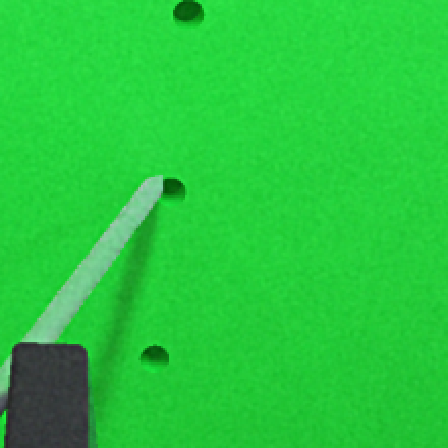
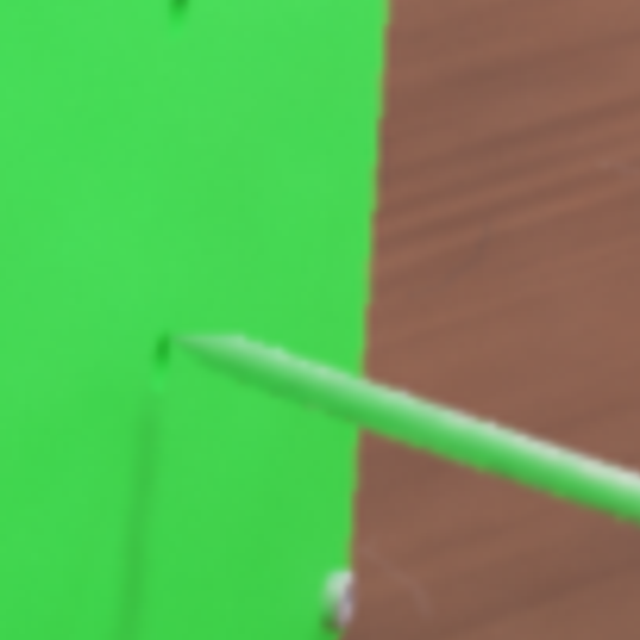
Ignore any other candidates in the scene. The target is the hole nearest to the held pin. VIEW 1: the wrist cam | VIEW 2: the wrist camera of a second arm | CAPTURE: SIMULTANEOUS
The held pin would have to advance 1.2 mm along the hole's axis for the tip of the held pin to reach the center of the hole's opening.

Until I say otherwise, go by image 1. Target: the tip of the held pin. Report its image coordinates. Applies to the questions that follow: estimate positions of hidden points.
(161, 176)
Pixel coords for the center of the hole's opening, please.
(171, 192)
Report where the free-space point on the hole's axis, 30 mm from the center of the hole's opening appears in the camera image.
(188, 290)
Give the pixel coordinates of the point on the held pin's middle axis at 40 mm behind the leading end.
(68, 301)
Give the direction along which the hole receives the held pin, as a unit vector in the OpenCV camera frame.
[0.01, -0.23, 0.97]
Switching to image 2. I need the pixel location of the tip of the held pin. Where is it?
(172, 337)
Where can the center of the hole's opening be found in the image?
(161, 361)
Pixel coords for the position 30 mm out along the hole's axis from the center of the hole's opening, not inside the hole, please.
(592, 431)
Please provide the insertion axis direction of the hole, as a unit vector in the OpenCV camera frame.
[-0.92, -0.17, 0.34]
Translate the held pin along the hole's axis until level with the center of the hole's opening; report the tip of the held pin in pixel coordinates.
(155, 334)
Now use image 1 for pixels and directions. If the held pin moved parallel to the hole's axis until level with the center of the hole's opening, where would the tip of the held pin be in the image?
(160, 173)
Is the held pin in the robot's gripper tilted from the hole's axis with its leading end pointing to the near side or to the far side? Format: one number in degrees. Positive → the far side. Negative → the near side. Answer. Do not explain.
+4
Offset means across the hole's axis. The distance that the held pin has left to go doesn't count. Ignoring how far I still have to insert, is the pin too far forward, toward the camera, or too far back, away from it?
It's too far forward.
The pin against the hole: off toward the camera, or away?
toward the camera
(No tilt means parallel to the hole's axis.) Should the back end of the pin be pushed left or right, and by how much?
Right, 18°
